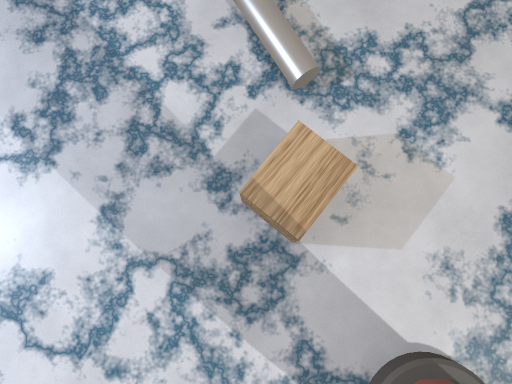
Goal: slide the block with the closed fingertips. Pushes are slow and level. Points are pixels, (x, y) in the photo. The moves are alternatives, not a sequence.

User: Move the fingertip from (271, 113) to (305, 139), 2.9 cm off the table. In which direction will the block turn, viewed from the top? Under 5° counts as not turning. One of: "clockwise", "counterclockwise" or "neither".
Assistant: clockwise

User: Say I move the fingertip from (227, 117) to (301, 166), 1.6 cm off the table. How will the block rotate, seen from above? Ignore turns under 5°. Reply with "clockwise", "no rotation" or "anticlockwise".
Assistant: clockwise

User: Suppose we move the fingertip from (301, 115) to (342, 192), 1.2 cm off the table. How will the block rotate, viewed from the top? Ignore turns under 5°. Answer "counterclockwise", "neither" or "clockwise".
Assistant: clockwise

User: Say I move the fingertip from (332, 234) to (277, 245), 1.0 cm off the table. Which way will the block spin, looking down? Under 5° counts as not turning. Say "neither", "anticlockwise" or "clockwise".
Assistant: clockwise
